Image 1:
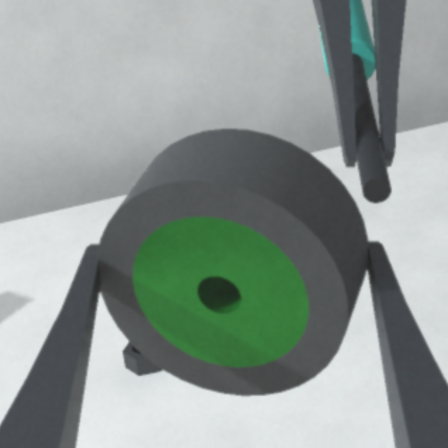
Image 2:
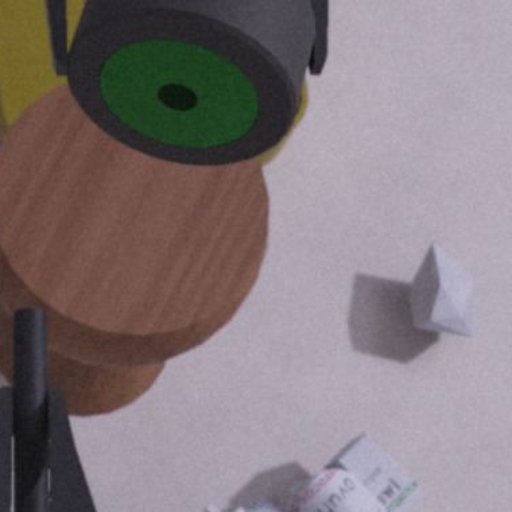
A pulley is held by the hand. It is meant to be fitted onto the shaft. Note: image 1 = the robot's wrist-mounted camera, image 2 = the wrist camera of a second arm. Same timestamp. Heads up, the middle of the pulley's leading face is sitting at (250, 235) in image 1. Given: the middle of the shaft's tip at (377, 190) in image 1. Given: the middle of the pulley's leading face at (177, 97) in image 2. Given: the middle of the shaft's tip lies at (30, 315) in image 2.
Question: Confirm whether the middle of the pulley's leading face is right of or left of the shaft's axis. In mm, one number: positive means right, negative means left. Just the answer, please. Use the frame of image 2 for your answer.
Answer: 27.3
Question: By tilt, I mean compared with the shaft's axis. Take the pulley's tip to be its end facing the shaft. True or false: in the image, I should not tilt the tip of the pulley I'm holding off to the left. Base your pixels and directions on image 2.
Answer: True
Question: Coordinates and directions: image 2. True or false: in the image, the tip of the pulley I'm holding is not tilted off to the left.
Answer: False
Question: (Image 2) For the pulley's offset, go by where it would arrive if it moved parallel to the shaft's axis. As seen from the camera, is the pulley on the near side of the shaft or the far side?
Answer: near
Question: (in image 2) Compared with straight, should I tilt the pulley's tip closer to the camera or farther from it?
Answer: Farther from the camera.
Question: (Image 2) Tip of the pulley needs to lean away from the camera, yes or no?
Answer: Yes
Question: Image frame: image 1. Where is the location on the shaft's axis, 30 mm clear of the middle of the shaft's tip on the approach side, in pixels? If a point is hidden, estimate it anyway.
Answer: (394, 277)
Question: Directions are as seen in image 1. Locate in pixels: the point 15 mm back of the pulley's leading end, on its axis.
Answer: (223, 286)
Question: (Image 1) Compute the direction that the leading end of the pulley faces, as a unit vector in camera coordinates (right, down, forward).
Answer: [0.26, -0.55, 0.79]
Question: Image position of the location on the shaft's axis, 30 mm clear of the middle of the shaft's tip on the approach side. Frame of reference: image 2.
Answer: (28, 167)
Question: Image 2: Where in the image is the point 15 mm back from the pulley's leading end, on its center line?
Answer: (197, 30)
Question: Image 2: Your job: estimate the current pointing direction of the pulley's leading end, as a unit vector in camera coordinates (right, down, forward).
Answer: [-0.27, 0.90, -0.33]
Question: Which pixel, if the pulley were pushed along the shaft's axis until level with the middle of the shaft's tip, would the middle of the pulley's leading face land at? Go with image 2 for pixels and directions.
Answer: (189, 280)
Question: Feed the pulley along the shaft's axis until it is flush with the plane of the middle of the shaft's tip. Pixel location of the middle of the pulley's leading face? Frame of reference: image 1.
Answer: (247, 134)
